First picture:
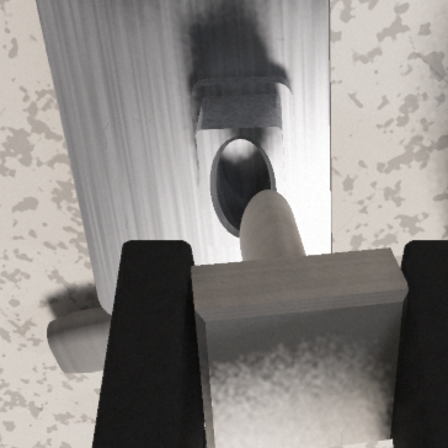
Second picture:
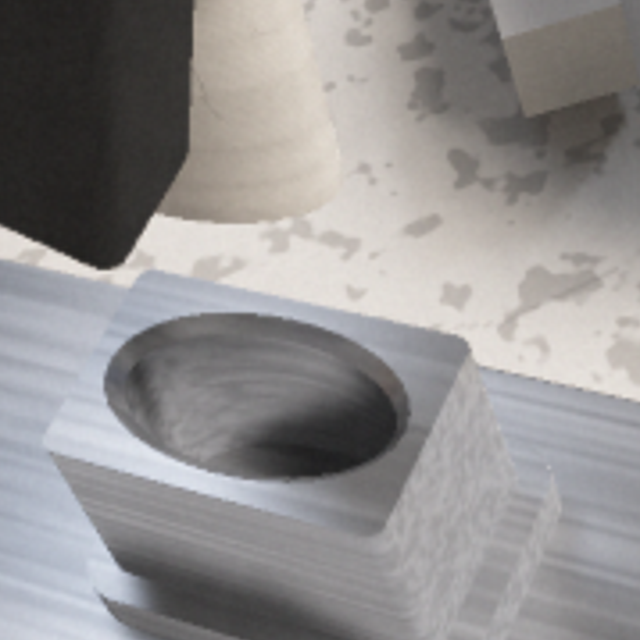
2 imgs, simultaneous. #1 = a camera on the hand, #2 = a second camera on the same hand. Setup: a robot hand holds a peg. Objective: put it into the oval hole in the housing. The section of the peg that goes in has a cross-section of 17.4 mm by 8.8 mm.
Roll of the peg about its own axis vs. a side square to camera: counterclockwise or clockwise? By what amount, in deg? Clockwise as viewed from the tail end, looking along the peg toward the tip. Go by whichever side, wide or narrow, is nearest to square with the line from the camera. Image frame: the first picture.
Clockwise, 11°
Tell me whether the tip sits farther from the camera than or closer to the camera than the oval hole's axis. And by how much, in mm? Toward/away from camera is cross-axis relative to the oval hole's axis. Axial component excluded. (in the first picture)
Closer, 0.5 mm
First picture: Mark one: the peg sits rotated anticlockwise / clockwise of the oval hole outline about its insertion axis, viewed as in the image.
clockwise
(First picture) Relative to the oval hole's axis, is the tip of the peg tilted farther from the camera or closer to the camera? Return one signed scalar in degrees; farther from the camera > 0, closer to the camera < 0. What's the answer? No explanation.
0
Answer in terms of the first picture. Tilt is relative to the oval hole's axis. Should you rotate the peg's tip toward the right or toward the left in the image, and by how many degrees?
Toward the right, 8°
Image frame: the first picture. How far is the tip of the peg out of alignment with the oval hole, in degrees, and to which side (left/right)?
8 degrees, left
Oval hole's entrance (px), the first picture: (243, 189)
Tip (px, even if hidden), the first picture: (268, 238)
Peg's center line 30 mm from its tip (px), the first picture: (301, 369)
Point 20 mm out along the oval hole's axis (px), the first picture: (240, 255)
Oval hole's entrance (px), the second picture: (252, 394)
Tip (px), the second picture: (201, 166)
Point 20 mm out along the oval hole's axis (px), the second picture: (146, 176)
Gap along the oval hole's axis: 15.8 mm
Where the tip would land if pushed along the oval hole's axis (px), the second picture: (279, 337)
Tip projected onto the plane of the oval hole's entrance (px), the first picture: (268, 187)
